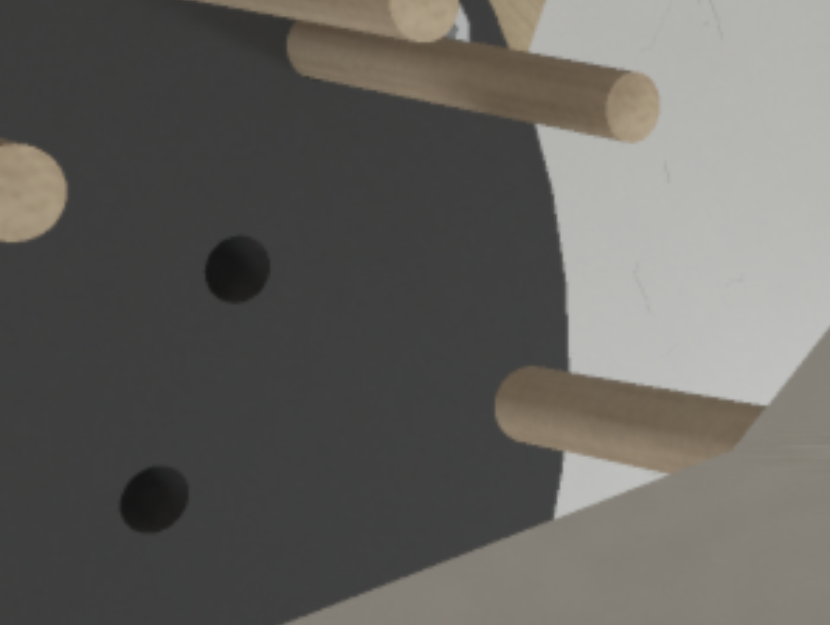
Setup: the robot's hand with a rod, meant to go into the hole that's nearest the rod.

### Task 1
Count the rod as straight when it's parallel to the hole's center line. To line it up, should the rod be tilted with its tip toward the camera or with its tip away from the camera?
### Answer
Tilt it 13.2° with its tip toward the camera.
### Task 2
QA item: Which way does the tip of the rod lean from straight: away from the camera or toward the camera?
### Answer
The tip leans 13.2° away from the camera.
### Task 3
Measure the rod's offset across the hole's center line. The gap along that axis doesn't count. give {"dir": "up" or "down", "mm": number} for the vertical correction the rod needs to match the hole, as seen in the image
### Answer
{"dir": "up", "mm": 3.8}
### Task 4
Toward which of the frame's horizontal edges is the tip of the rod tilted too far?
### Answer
Toward the bottom edge
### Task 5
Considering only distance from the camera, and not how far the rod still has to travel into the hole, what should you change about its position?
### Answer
Move it farther from the camera
